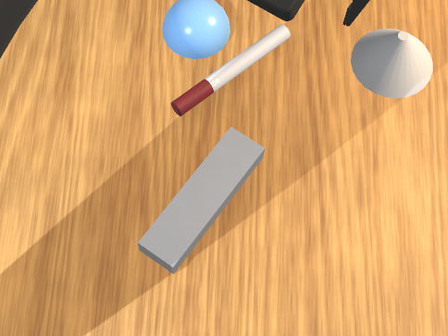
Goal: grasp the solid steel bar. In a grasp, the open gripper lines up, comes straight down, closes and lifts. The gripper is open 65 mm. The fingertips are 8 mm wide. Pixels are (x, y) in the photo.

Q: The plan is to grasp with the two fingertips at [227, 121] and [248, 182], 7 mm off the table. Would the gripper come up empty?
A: Yes.
